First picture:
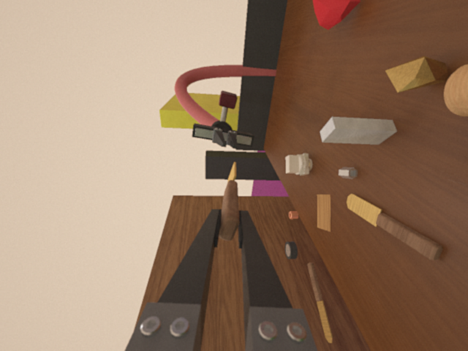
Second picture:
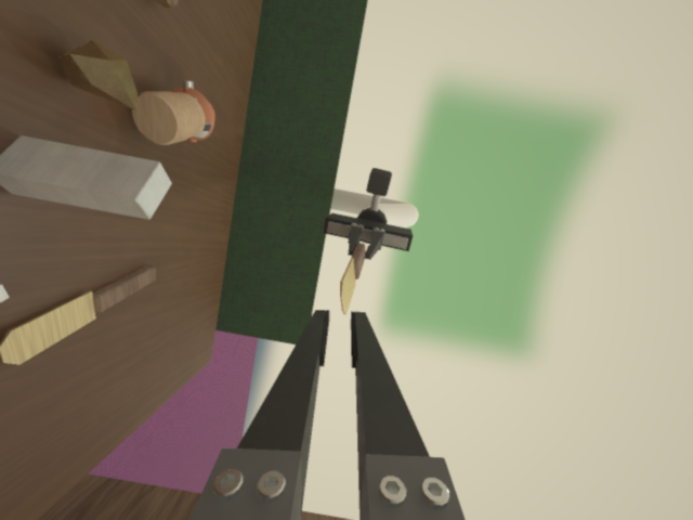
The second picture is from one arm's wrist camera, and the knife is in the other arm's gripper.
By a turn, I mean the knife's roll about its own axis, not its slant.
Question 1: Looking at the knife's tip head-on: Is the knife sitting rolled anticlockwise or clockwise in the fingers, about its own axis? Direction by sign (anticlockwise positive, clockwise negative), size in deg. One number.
16.3
